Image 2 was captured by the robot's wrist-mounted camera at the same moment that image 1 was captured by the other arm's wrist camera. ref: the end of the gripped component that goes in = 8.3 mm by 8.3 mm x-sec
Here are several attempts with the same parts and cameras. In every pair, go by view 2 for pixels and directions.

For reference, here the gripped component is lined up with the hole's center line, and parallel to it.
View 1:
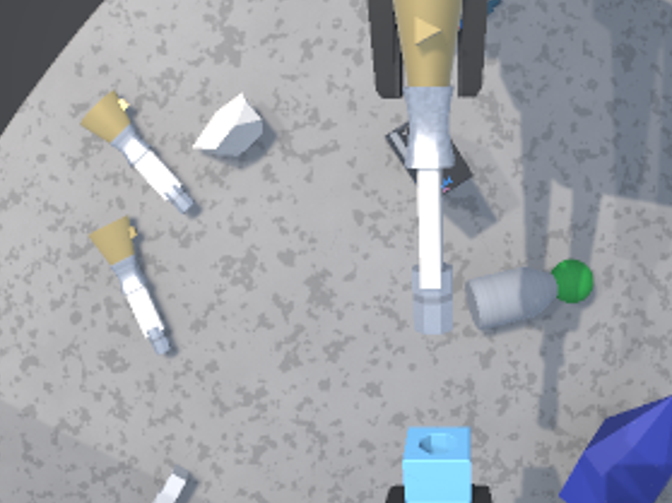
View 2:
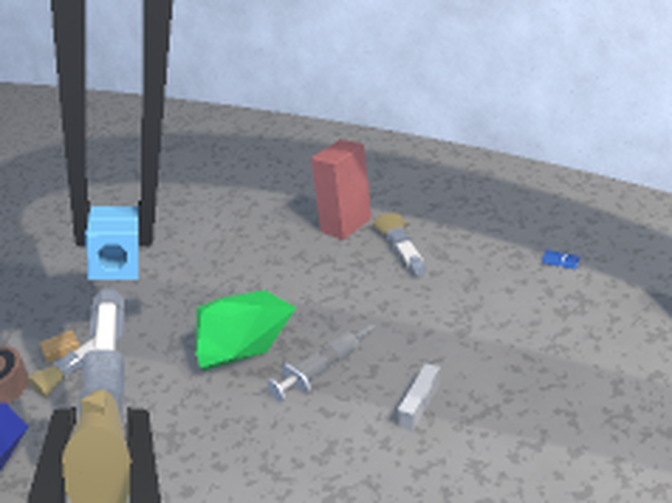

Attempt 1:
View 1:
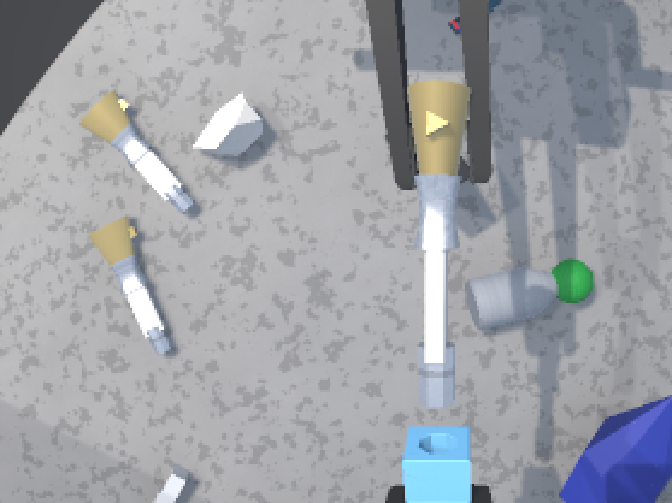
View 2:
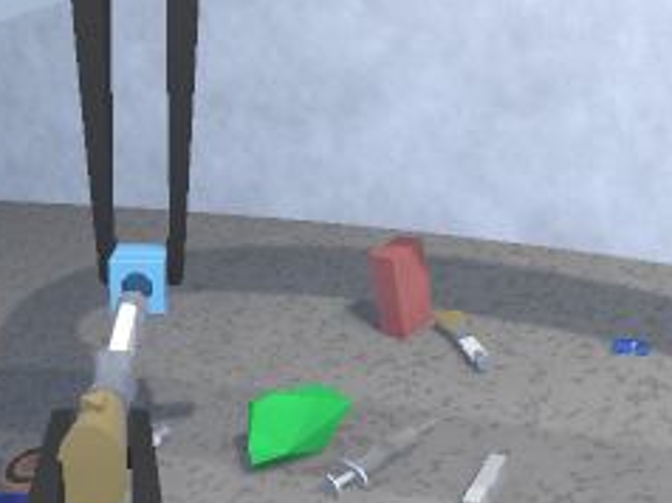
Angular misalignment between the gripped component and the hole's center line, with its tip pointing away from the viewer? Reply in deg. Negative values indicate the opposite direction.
-10
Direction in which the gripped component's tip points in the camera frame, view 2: [0.05, -0.52, 0.85]

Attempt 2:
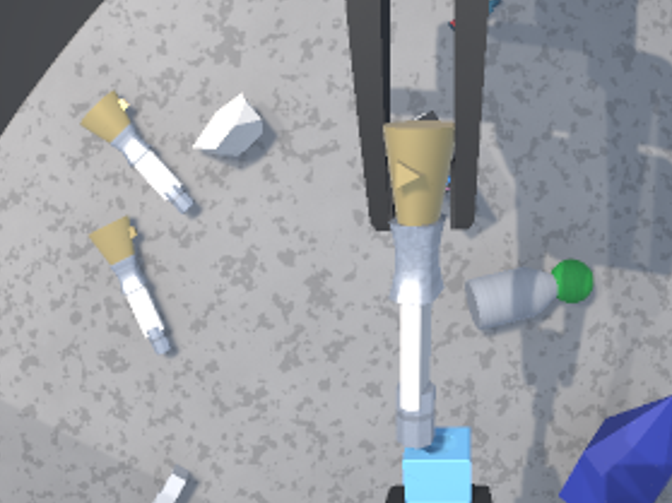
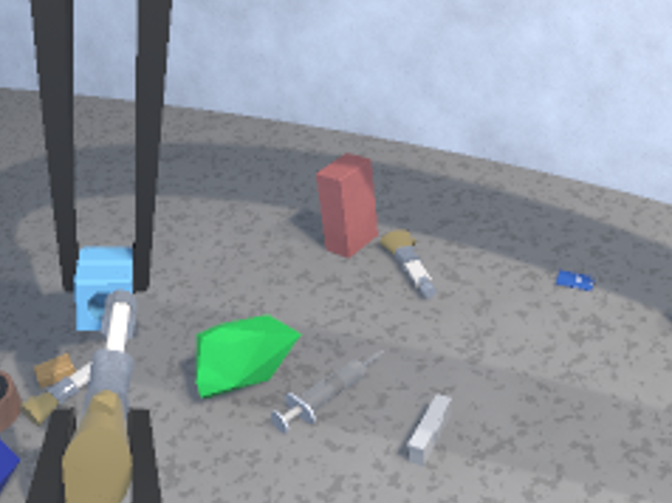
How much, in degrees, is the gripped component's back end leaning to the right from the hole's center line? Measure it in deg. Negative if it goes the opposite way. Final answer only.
-3
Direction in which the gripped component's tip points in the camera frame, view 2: [0.00, -0.53, 0.85]
